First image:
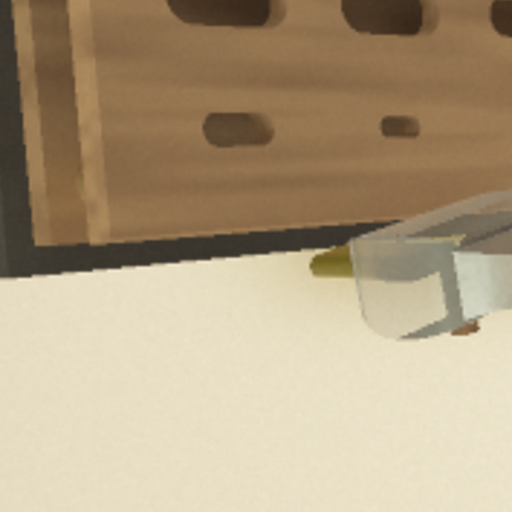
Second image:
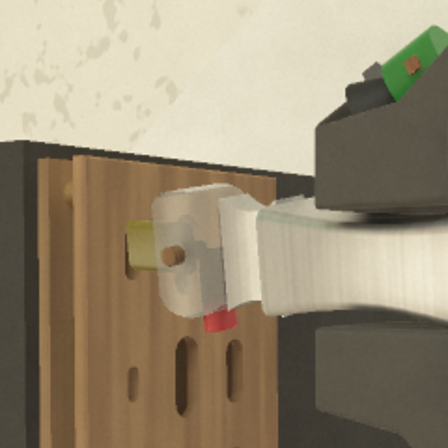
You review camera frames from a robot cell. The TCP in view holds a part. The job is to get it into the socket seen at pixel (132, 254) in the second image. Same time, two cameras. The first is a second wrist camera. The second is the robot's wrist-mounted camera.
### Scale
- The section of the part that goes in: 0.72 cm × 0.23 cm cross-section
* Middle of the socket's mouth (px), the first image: (239, 129)
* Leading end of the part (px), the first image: (337, 259)
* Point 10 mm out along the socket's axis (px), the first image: (313, 122)
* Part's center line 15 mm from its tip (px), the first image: (468, 261)
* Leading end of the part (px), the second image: (133, 244)
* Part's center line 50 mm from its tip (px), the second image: (429, 264)
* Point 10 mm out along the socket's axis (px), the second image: (179, 254)
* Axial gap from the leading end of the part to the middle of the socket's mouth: 13.0 mm
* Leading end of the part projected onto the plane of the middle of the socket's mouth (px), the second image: (70, 246)
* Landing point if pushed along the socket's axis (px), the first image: (240, 262)

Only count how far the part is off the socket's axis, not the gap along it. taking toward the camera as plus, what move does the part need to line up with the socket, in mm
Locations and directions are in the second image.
-12.5 mm

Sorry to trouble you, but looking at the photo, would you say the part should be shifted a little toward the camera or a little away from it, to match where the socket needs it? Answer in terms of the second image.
away

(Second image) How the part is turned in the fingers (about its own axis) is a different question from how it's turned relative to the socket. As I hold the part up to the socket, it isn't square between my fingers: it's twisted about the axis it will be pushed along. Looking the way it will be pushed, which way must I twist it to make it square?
Clockwise

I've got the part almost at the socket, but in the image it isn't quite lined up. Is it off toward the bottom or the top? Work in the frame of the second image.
top

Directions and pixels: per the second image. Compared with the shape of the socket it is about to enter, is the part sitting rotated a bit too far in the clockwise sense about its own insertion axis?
No

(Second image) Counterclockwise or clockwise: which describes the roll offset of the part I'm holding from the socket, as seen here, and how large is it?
Counterclockwise, 10°.

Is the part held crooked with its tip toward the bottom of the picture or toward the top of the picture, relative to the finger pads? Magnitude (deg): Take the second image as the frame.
Up, 4 degrees

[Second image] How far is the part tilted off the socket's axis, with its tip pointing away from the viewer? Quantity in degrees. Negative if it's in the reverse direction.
+2

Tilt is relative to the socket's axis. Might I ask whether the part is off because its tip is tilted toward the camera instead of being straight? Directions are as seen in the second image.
No
